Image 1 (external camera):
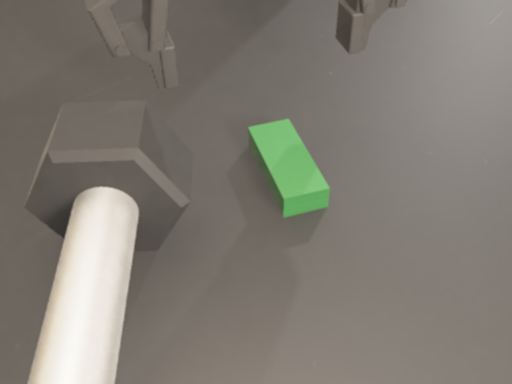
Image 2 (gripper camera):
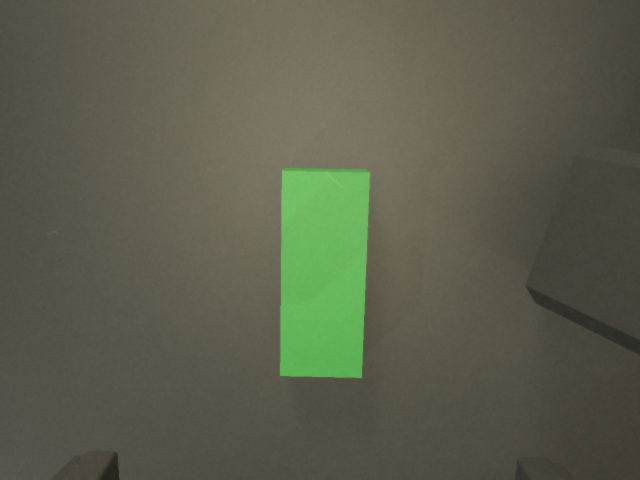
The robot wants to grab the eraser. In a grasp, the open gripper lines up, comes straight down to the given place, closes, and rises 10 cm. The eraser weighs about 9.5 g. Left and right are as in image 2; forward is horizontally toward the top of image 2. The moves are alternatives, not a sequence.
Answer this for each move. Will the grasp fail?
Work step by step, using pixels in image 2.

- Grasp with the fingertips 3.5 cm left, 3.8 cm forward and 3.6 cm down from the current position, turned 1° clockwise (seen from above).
Open fingertips: [26, 263] and [339, 271]
Their height above the table: 0.2 cm
Way in: a finger hits the eraser at [366, 251].
Answer: Yes.

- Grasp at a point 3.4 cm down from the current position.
Open fingertips: [167, 404] and [468, 409]
Their height above the table: 0.4 cm
Way in: clear.
Between the pads: nothing. They close 0.5 cm to the side of it.
Answer: Yes.
